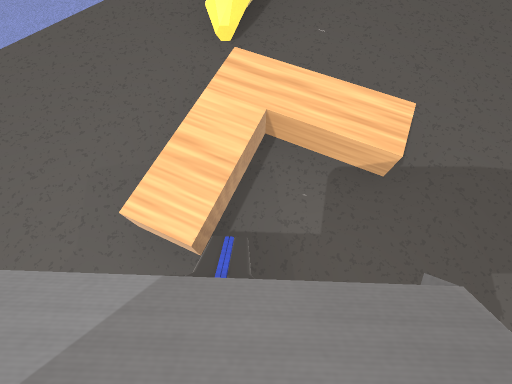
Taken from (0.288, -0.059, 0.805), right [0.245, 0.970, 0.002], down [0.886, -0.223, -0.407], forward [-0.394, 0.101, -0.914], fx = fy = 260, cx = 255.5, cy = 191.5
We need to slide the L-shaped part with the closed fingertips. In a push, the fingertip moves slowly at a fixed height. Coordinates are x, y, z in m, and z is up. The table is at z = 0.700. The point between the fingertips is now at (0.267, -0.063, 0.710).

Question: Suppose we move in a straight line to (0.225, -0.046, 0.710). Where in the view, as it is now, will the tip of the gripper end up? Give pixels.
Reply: (248, 144)

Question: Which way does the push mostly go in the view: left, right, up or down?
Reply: up

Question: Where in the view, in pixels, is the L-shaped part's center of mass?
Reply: (265, 132)

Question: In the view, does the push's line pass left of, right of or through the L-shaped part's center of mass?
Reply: Left of it

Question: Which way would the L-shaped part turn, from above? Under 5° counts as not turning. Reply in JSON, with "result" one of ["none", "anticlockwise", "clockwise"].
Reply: {"result": "clockwise"}

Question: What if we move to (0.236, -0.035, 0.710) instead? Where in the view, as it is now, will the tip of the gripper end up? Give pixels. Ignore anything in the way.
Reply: (278, 159)
